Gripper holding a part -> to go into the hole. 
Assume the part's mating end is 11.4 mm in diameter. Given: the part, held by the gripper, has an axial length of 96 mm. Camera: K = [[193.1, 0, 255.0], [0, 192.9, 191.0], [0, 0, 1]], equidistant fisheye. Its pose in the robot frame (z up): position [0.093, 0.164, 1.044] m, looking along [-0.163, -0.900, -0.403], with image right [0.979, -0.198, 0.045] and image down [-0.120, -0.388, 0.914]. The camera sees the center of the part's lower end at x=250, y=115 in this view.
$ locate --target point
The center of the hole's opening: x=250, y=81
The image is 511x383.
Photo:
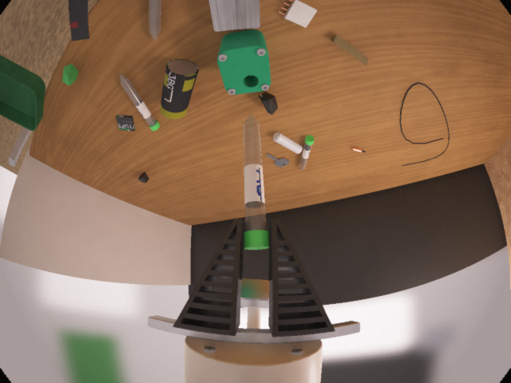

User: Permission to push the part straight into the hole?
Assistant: Not yet. Move the part 1 mm to the right and 8 mm toward the viewer. Then push it straight in.

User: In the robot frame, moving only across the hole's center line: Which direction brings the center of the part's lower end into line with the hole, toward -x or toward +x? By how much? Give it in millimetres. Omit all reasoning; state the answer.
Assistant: 3 mm +x

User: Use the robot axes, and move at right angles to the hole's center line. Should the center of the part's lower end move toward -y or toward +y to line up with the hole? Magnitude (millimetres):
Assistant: 7 mm +y

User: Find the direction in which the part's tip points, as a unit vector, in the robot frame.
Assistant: [0.00, 0.00, -1.00]

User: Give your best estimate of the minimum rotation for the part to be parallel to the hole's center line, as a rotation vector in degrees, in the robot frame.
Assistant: [0, 0, 0]
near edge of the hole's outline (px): x=250, y=75
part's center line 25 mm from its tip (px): x=251, y=140
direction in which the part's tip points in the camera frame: [-0.04, -0.91, 0.41]
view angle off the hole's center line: 34°
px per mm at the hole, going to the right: 1.2
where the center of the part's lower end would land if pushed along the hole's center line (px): x=249, y=88
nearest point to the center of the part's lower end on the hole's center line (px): x=252, y=108
